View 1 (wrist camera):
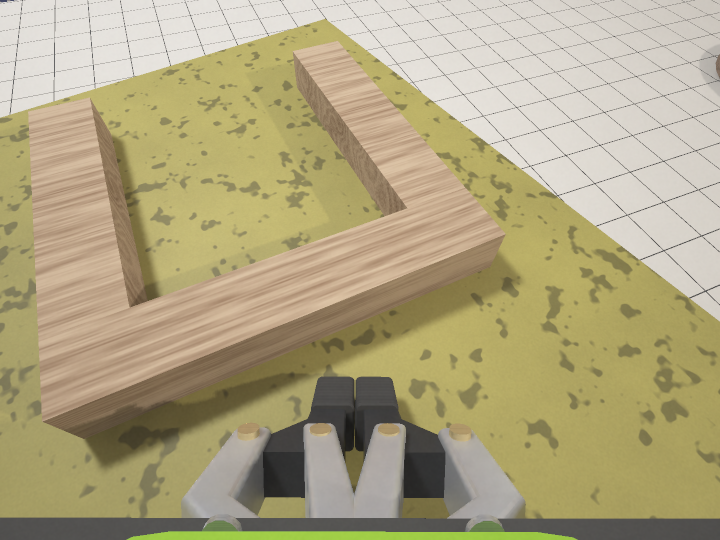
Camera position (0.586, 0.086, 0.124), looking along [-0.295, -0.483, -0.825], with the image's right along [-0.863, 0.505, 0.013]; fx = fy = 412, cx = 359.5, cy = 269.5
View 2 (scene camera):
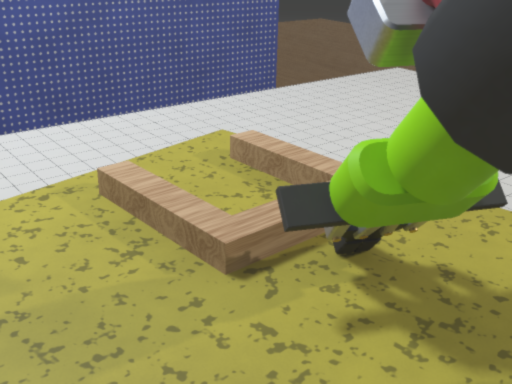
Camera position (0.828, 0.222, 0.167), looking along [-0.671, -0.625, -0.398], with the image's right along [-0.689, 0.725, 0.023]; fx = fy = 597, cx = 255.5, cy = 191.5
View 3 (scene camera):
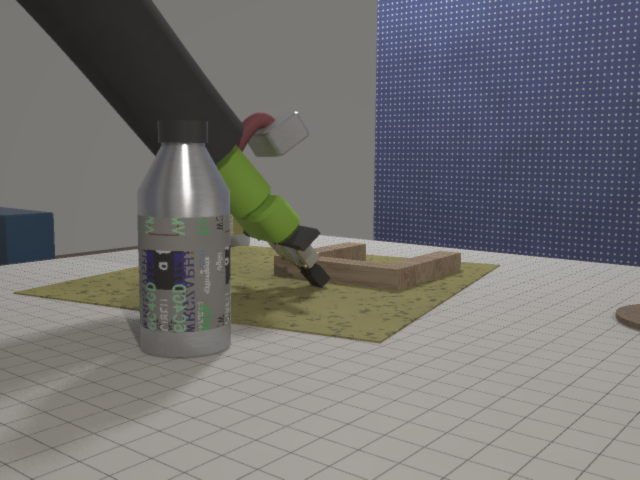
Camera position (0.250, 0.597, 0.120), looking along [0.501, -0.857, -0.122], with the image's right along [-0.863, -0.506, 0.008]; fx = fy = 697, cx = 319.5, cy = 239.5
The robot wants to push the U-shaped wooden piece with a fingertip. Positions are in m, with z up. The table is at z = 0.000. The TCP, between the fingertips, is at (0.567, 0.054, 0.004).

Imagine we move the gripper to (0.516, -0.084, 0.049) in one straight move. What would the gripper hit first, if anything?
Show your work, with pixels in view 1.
Path of the gripper's tip: (354, 397) to (292, 0)
Height above the table: 0.004 m to 0.049 m
After 0.018 m, a finger hits the U-shaped wooden piece at (312, 318).
Answer: The U-shaped wooden piece
